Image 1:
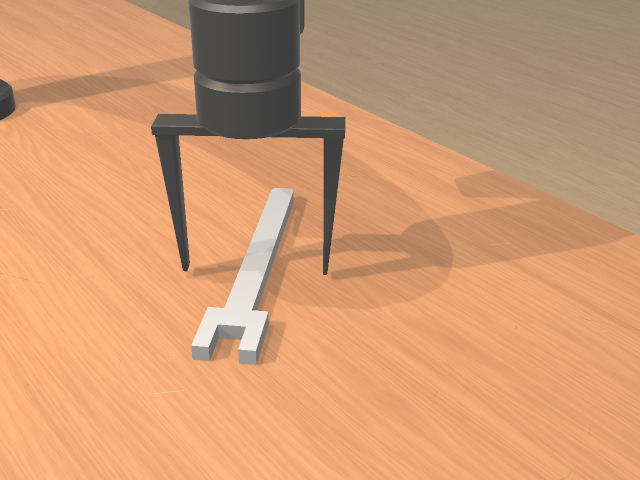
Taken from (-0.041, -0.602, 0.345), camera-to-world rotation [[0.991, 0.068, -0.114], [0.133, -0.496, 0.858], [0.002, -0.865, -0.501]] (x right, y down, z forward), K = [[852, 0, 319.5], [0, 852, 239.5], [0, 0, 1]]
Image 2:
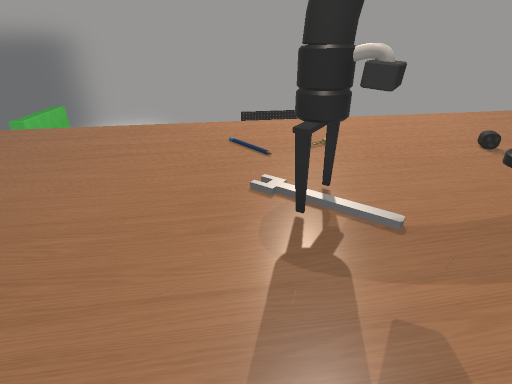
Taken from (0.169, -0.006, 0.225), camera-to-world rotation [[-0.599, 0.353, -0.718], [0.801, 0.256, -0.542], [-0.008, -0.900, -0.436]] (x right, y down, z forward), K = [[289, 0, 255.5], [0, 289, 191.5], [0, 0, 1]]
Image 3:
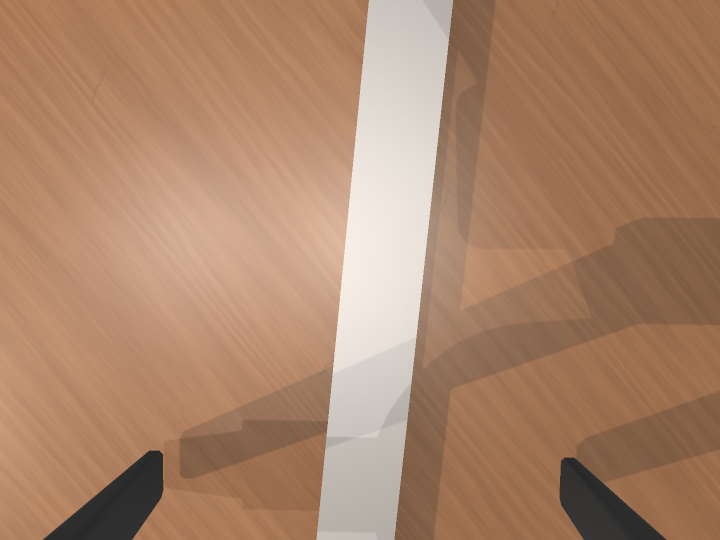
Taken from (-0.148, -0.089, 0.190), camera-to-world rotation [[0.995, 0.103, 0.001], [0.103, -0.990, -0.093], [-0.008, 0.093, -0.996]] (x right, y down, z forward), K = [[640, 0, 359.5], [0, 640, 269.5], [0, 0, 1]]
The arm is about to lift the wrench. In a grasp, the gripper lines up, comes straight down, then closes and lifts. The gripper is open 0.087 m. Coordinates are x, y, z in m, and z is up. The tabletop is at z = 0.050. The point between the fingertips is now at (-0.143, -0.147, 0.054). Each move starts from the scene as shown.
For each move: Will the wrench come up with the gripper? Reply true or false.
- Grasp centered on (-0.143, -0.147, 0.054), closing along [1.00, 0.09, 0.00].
true
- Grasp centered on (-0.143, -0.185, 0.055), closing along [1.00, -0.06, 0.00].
true
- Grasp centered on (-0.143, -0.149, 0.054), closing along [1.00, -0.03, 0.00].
true
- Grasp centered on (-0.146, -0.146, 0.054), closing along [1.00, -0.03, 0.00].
true
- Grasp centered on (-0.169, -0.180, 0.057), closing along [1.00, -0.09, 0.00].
true
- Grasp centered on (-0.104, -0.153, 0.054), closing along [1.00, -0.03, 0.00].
false
